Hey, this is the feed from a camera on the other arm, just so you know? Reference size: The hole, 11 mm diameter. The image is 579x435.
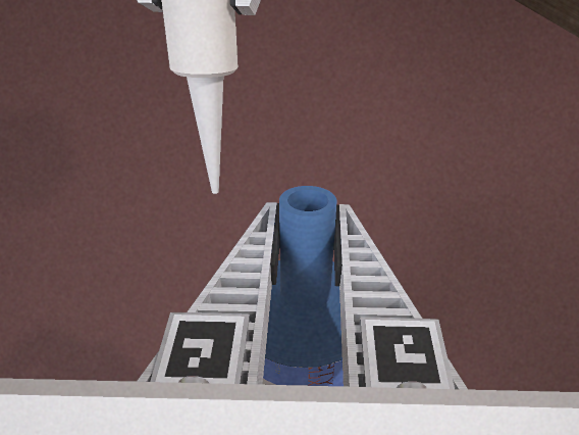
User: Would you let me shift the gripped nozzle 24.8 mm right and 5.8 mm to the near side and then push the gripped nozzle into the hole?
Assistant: No. Tilt the gripped nozzle's tail end 4.1 deg to the near side, pivoting on its tip. Then make that move, and push it straight in.

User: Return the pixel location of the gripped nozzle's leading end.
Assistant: (215, 192)

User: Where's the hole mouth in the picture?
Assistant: (308, 200)

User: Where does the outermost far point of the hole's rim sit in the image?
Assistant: (305, 189)

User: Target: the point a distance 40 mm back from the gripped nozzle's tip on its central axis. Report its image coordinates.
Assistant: (201, 36)

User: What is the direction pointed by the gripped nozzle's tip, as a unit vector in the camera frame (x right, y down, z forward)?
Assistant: [-0.02, 0.89, 0.45]

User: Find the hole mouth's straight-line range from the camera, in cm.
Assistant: 11.5 cm

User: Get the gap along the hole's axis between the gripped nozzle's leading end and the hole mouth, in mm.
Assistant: 0.2 mm

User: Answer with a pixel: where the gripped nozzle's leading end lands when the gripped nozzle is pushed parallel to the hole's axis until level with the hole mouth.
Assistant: (215, 192)

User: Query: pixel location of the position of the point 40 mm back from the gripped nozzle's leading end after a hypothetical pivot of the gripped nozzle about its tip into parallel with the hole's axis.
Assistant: (199, 38)

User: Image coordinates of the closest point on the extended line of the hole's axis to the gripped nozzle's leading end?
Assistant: (308, 199)
